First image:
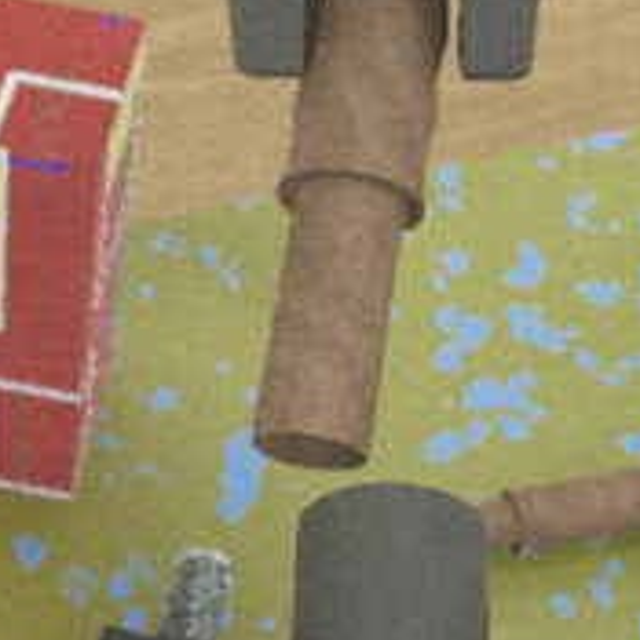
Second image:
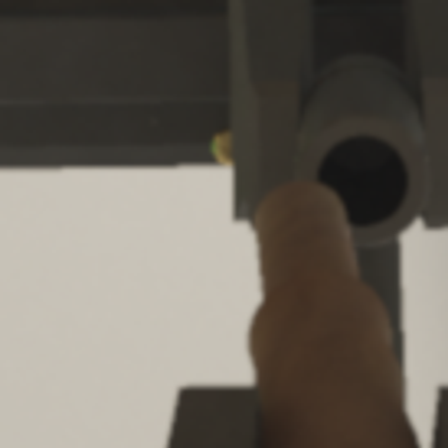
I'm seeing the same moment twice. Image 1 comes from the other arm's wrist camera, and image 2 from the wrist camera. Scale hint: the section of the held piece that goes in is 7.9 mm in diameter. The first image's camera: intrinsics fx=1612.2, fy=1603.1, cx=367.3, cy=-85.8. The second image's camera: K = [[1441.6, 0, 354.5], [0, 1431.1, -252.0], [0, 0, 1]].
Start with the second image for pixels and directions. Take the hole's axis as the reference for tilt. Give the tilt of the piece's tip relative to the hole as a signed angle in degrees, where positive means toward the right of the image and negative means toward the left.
-7°

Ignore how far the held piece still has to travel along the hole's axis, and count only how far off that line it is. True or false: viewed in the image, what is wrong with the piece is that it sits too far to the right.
False

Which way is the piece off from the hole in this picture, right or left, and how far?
Left, 5.4 mm

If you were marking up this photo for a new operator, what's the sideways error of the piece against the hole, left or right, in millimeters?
Left, 5.4 mm

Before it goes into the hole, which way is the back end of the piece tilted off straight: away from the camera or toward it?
The back end is tilted 10° away from the camera.

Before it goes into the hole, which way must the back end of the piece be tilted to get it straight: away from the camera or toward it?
The back end must be tilted 10° toward the camera.

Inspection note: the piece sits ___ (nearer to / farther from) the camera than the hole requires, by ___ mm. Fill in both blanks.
Farther from, 2.7 mm

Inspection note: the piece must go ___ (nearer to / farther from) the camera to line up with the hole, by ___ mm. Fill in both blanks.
Nearer to, 2.7 mm

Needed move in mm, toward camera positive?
2.7 mm
